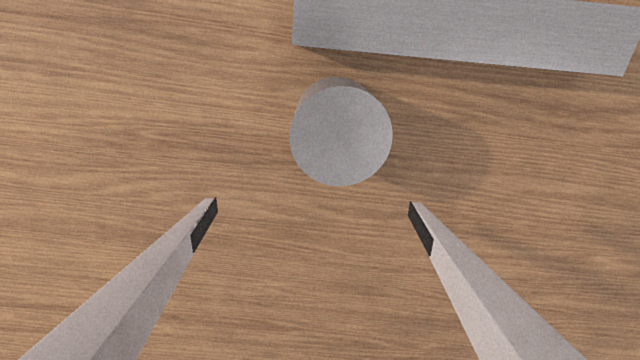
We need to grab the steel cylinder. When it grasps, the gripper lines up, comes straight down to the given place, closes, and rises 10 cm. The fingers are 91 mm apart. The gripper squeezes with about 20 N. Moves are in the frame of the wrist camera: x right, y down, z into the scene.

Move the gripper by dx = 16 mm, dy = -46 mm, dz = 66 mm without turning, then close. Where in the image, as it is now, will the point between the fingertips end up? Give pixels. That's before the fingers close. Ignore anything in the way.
[338, 130]

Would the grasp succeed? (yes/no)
yes

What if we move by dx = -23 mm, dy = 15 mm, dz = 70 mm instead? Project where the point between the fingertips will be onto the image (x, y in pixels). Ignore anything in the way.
[283, 219]

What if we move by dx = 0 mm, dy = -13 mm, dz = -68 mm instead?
[308, 179]

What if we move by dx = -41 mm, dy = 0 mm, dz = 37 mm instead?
[245, 201]

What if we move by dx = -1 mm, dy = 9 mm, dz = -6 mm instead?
[312, 228]

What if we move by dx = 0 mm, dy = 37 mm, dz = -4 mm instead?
[313, 286]

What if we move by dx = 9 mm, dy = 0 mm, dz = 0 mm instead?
[332, 206]

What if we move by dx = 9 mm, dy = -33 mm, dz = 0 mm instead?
[331, 136]

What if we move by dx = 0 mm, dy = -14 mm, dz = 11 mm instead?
[313, 177]
